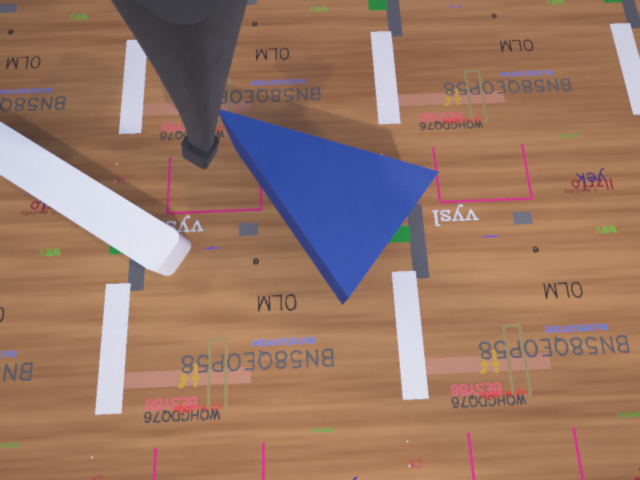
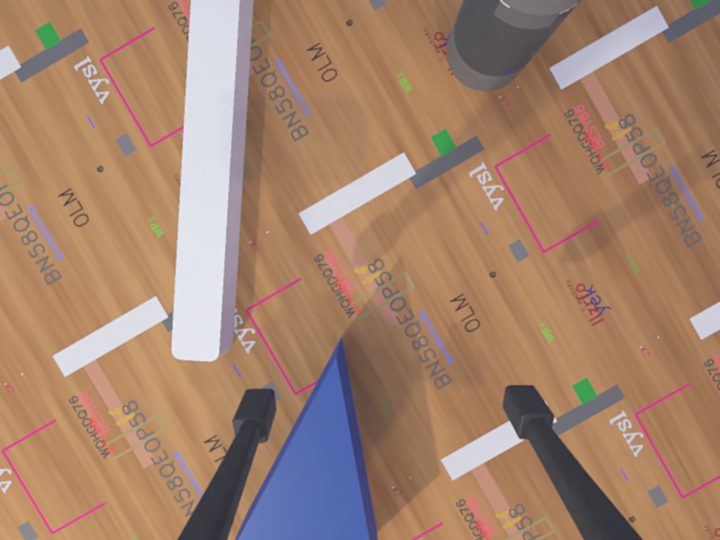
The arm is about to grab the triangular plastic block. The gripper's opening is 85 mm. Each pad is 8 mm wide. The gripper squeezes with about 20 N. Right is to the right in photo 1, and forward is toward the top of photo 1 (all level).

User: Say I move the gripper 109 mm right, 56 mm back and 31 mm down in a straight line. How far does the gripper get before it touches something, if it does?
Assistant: About 49 mm
